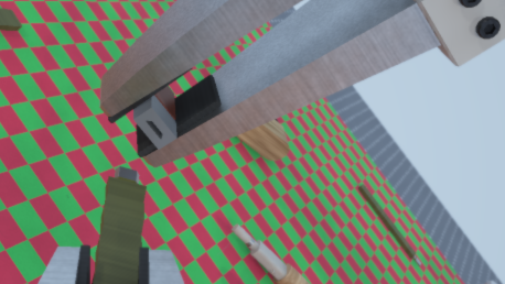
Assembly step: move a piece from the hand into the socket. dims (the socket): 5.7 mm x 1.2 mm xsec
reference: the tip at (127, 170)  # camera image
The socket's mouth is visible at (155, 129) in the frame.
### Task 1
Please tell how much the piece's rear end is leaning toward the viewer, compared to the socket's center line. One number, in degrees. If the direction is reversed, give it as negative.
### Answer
0

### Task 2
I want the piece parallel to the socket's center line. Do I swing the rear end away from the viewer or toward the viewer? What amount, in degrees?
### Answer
0°

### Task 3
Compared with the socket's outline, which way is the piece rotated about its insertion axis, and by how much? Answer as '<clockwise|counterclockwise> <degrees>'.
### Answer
counterclockwise 37

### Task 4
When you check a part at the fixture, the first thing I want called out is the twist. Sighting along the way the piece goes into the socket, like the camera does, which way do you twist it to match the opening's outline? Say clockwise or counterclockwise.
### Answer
clockwise

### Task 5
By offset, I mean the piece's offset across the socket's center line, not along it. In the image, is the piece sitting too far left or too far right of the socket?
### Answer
Left

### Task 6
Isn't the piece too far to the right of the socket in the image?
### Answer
No

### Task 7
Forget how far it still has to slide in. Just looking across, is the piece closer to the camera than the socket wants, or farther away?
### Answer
farther away

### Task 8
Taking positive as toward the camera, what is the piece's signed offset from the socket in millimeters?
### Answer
-8 mm

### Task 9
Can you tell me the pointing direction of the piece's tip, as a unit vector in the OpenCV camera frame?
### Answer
[0.07, -0.53, 0.85]

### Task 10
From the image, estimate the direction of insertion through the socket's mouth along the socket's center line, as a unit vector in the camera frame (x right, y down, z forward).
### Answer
[0.03, -0.53, 0.85]

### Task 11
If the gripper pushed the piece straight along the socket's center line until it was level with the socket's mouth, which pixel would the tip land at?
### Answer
(128, 160)
